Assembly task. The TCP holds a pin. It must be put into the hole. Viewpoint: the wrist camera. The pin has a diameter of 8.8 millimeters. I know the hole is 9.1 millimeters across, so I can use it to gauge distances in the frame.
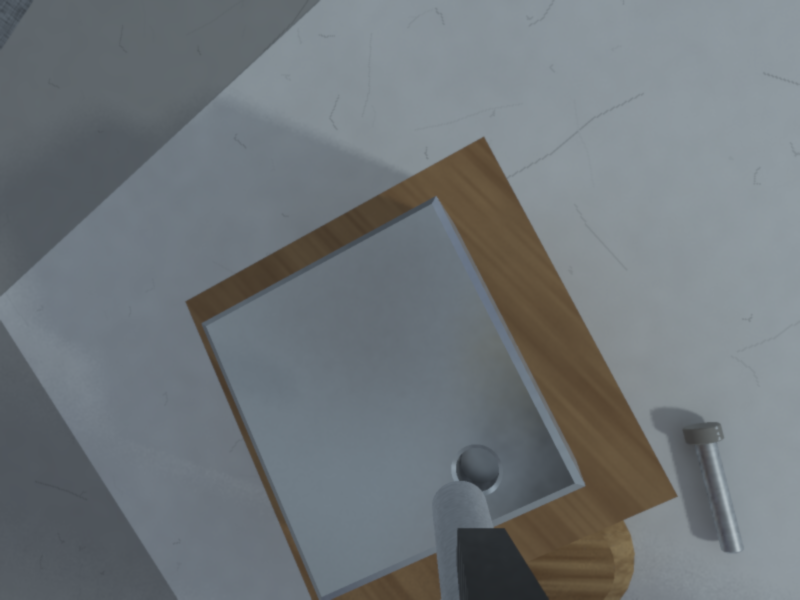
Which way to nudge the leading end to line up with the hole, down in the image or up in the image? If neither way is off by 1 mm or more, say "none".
none
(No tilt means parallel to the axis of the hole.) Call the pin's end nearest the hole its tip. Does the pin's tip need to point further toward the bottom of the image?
Yes
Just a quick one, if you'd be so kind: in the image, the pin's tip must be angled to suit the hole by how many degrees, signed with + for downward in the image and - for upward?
+16°
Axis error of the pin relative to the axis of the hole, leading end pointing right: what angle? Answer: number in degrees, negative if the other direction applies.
-12
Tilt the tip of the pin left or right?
Right
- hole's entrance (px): (476, 470)
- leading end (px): (459, 506)
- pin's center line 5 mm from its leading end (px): (462, 522)
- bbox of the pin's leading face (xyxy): [432, 481, 486, 530]
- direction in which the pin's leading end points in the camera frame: [0.00, -0.19, 0.98]
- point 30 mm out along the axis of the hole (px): (459, 504)
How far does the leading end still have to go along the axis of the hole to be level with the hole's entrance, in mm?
Can't tell exactly when looking along the axis: roughly 27 to 42 mm. A look from the side would settle it.
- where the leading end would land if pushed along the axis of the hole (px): (477, 470)
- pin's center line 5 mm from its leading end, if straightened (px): (455, 513)
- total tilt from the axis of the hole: 20°
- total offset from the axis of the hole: 0 mm
